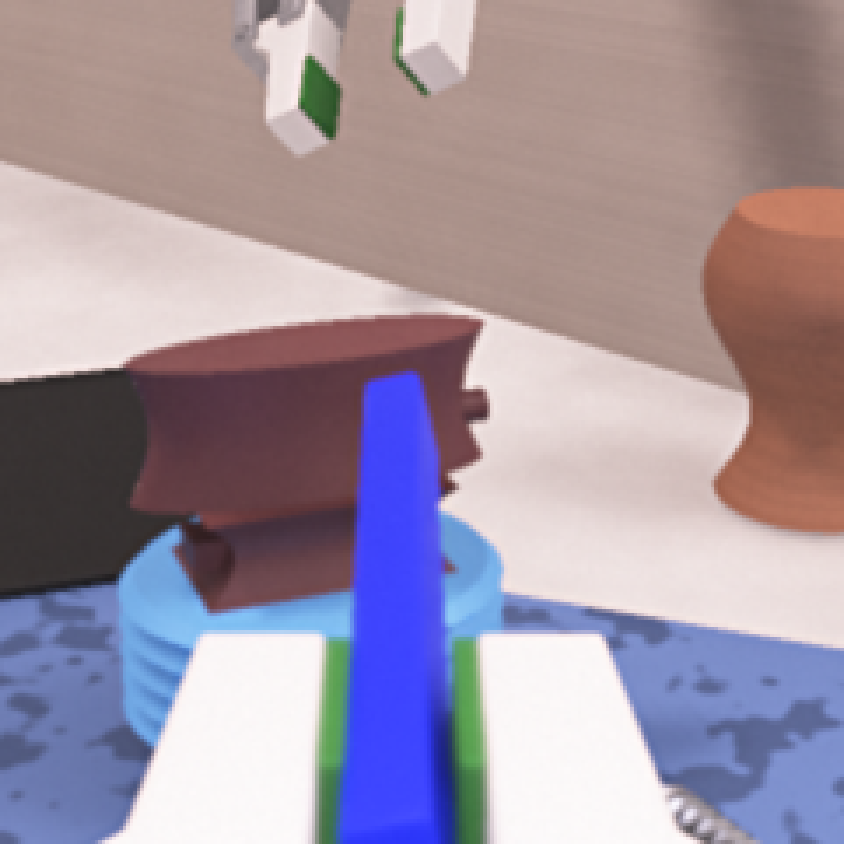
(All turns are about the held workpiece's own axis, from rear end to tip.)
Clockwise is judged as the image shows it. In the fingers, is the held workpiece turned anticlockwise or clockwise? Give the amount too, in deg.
12.9 degrees anticlockwise

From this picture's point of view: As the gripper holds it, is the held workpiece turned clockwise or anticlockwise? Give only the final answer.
Anticlockwise

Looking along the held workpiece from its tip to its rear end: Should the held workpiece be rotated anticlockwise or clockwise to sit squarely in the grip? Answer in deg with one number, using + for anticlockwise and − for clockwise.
12.9

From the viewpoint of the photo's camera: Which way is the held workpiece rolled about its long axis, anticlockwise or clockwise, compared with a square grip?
Anticlockwise
